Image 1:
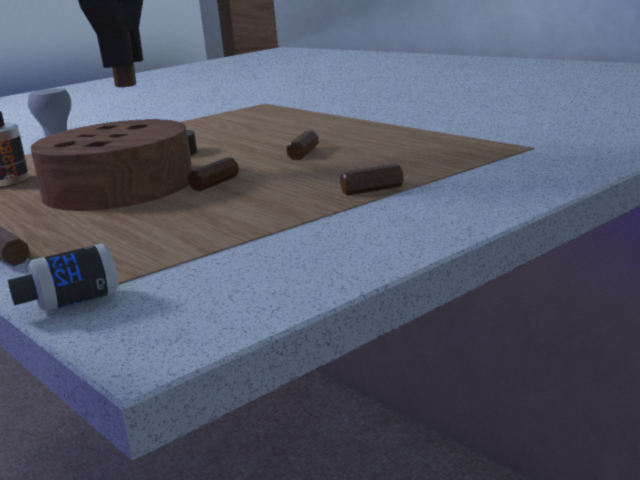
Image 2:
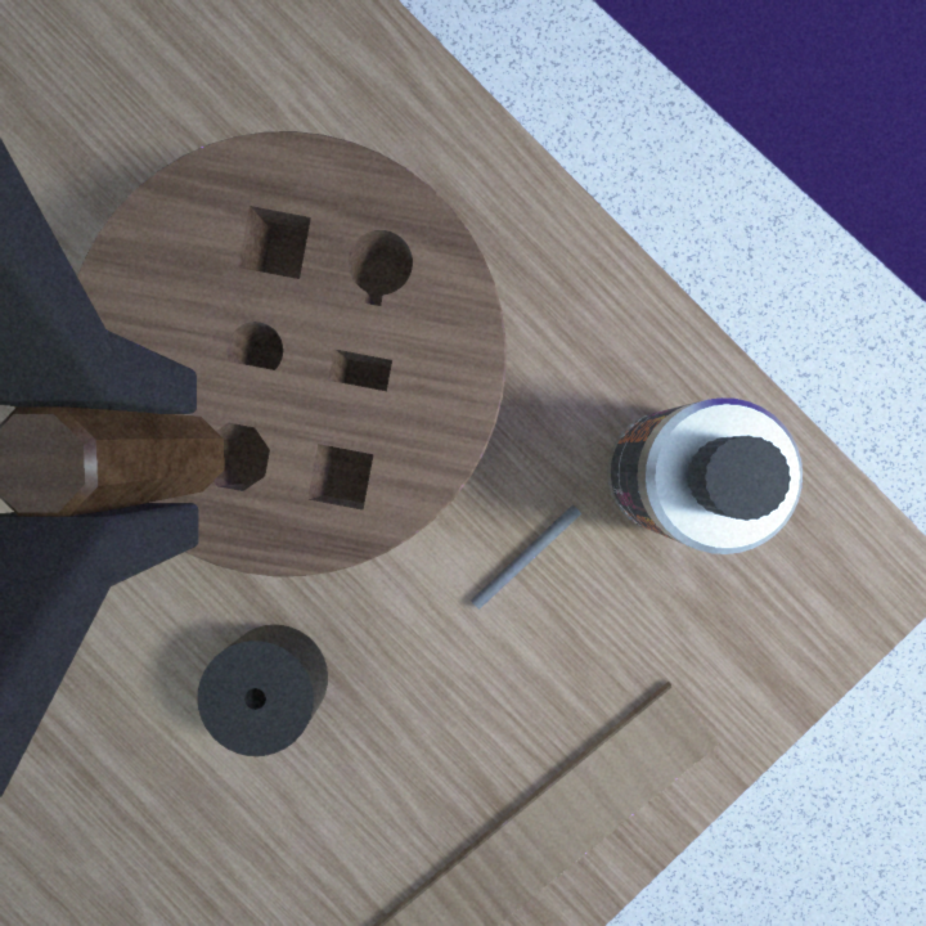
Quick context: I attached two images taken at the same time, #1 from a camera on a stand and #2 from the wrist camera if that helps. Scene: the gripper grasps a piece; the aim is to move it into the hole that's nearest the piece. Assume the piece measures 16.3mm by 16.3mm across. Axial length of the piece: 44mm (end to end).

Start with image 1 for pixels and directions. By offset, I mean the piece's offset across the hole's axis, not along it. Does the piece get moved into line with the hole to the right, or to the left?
right
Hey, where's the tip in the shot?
(125, 86)
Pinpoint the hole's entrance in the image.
(137, 126)
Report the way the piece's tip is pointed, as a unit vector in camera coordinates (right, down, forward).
[0.07, 0.95, 0.31]
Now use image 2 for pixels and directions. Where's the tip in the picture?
(189, 453)
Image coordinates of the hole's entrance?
(235, 456)
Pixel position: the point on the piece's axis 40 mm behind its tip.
(57, 462)
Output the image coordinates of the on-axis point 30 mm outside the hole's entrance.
(181, 456)
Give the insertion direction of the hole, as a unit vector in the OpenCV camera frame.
[0.01, -0.02, 1.00]
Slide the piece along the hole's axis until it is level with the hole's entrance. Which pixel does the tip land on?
(249, 454)
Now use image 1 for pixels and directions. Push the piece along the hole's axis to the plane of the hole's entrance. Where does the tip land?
(132, 127)
